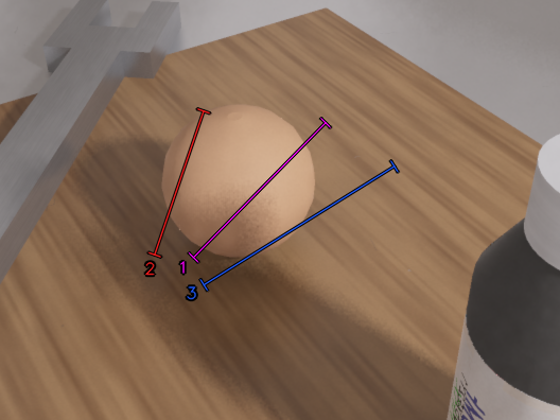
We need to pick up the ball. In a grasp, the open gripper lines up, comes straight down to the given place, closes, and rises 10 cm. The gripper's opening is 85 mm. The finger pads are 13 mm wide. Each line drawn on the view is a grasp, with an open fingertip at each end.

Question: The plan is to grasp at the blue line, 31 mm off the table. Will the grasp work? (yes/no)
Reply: no
